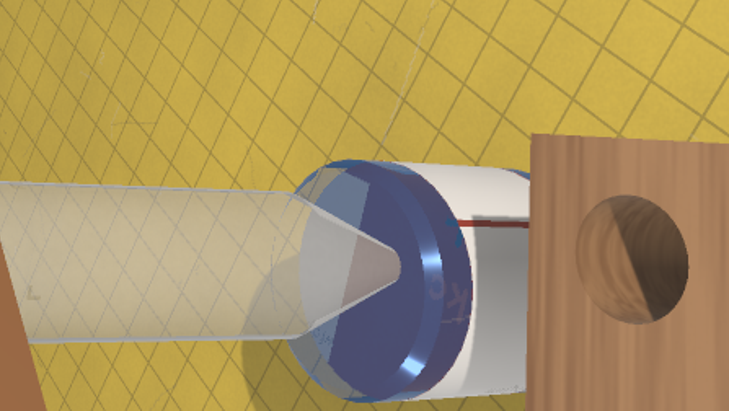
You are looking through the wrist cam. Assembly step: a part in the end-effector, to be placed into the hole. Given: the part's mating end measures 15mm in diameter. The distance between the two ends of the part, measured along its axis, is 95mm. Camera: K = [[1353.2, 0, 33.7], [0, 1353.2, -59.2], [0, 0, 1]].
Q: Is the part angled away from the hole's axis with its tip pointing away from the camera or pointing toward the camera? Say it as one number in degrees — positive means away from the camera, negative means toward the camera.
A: -8
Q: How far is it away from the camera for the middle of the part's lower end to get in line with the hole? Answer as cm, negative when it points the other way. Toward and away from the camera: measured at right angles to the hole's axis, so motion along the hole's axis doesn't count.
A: 0.04
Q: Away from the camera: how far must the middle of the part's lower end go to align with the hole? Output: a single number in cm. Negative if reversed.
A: 0.04
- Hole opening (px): (629, 258)
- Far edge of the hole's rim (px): (575, 258)
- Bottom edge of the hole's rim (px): (635, 324)
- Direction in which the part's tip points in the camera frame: [0.91, 0.10, 0.40]
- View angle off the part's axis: 52 degrees
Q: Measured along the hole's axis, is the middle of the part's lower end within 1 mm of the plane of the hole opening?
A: No
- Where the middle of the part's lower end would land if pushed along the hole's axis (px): (633, 266)
